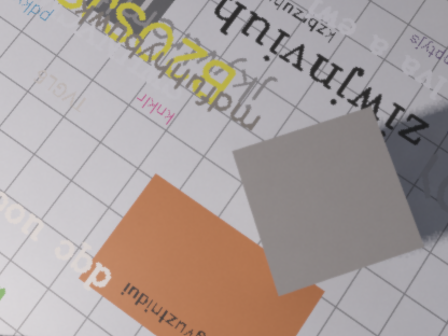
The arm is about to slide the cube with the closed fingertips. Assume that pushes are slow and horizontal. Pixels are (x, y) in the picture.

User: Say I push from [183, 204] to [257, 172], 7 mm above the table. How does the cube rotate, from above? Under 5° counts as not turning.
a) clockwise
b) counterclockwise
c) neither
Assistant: a
